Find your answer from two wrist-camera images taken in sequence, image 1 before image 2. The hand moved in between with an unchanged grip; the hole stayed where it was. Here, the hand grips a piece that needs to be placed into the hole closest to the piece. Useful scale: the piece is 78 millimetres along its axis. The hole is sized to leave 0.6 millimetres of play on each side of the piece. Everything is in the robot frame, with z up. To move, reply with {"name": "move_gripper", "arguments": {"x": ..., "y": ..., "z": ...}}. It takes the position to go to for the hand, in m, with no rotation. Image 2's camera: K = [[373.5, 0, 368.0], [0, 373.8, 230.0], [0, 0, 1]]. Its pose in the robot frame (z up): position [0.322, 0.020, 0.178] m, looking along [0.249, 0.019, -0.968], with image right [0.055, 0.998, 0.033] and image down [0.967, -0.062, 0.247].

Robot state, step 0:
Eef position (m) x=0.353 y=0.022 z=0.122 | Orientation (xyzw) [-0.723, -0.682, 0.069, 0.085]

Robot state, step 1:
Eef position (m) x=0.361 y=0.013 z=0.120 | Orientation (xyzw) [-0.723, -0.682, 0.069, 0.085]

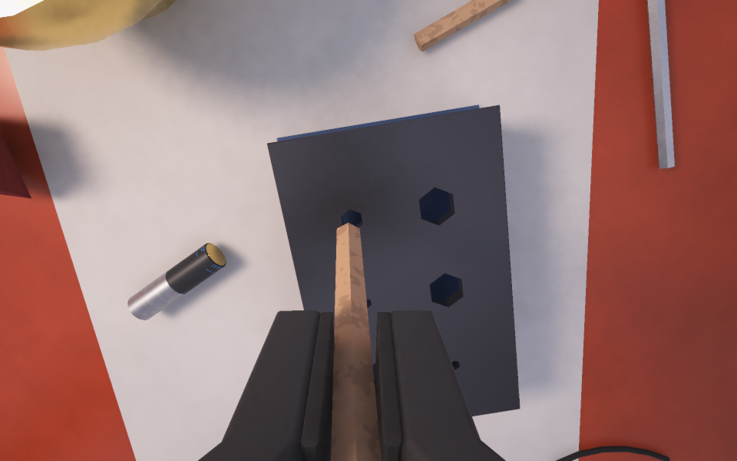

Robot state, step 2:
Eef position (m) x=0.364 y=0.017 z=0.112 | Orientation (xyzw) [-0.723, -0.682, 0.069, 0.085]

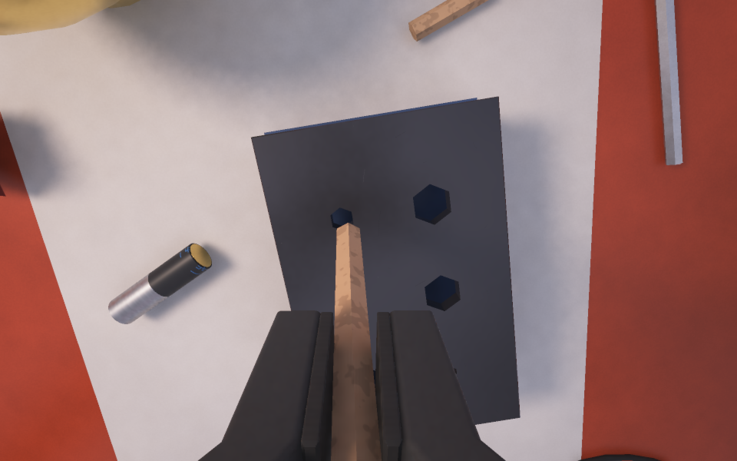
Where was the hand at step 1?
x=0.361 y=0.013 z=0.120
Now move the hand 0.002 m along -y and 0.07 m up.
{"name": "move_gripper", "arguments": {"x": 0.364, "y": 0.015, "z": 0.182}}
